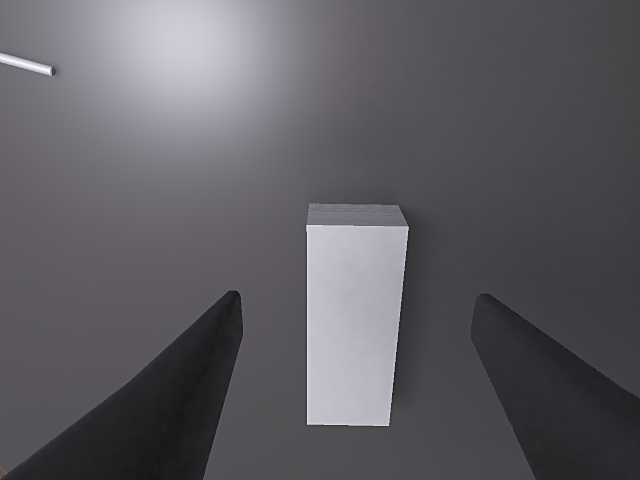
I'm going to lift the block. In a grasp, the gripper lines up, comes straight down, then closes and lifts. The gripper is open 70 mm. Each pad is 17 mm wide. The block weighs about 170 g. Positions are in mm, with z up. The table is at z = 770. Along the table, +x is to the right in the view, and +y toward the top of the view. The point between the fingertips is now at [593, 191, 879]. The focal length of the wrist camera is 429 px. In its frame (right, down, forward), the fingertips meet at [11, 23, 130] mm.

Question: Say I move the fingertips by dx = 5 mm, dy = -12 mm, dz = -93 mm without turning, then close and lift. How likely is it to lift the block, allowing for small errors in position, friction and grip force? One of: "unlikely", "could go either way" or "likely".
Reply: likely

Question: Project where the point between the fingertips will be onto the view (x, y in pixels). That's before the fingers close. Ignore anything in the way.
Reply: [355, 234]

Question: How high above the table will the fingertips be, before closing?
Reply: 16 mm
